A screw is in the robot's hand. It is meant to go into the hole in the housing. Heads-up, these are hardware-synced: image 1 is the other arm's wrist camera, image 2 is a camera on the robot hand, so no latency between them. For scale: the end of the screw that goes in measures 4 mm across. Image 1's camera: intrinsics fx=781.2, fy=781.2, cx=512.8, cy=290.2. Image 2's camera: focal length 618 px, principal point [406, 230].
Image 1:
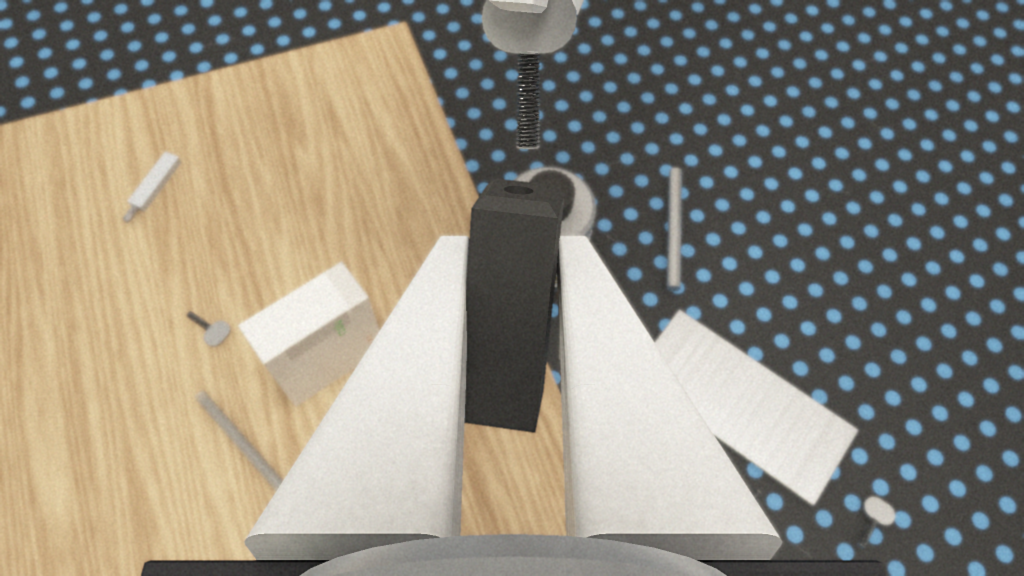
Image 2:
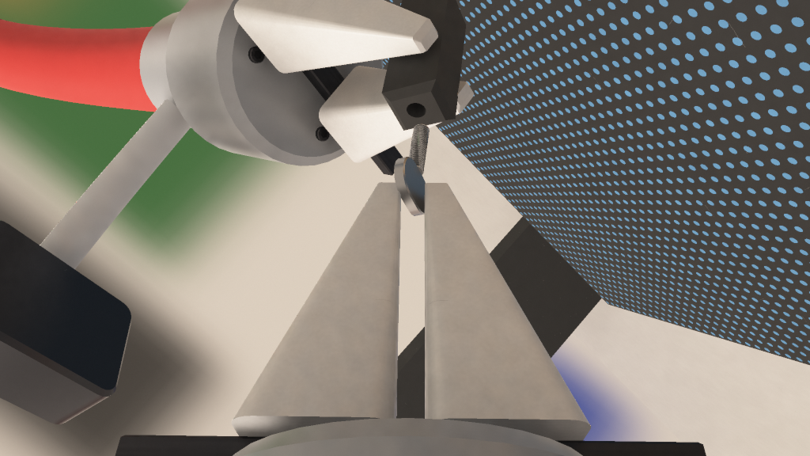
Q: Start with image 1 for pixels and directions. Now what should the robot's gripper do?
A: Tilt the screw's tail end 4° right and 3° closer to the camera, pivoting on its tip. Move the screw 1.0 mm left and 1.8 mm closer to the camera. Then guide it straight in.
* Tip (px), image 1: [528, 147]
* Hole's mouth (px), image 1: [518, 190]
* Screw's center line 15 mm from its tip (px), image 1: [529, 49]
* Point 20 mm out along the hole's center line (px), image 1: [528, 61]
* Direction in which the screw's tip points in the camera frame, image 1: [-0.01, 0.94, 0.34]
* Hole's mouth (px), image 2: [416, 110]
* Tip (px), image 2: [421, 129]
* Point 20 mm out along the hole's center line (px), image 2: [406, 170]
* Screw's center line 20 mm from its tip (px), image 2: [412, 188]
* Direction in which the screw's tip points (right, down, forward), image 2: [0.12, -0.75, 0.65]
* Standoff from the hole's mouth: 6.6 mm
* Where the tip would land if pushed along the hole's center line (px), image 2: [424, 110]
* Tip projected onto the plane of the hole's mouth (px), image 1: [524, 187]
